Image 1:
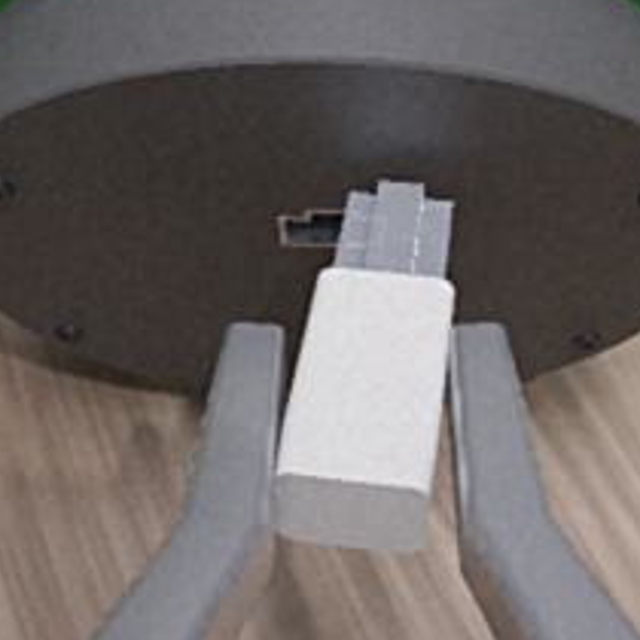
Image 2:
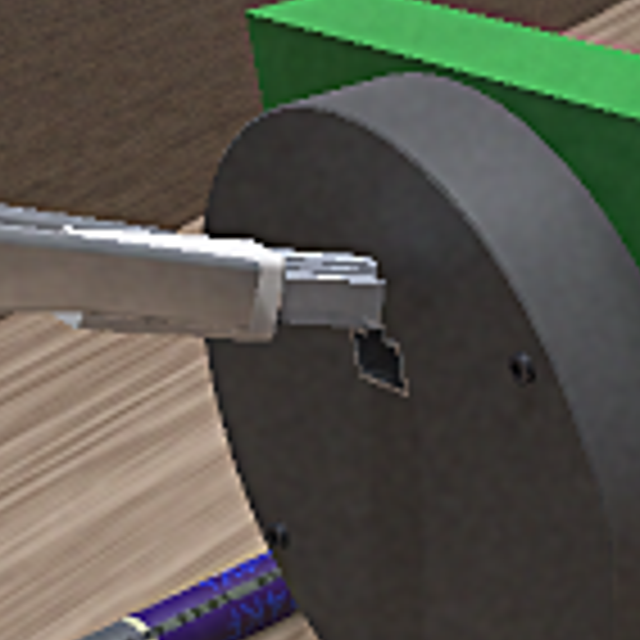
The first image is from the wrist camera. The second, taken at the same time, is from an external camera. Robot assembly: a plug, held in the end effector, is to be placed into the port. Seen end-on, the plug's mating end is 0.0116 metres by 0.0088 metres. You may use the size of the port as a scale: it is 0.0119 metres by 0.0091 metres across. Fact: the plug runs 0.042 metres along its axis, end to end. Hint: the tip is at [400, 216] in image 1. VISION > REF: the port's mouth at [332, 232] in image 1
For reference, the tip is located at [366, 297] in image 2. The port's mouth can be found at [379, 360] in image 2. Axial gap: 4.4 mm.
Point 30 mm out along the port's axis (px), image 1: [329, 457]
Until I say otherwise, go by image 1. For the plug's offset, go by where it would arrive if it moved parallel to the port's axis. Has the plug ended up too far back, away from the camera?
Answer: No
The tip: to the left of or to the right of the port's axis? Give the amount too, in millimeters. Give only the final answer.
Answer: Right, 8 mm
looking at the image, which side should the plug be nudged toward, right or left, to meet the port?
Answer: left
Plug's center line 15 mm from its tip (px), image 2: [263, 290]
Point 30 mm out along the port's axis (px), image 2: [190, 428]
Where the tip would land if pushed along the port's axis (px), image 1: [399, 183]
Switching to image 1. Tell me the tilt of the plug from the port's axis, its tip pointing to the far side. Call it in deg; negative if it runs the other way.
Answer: 20
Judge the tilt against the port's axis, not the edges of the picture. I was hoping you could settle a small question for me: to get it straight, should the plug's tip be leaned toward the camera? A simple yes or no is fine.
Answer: Yes
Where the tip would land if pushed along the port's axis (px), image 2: [393, 288]
